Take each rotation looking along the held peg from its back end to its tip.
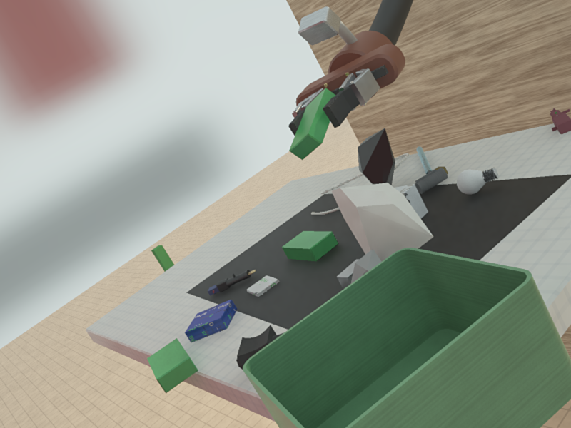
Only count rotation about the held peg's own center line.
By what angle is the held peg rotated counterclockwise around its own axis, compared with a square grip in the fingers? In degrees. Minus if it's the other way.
-16
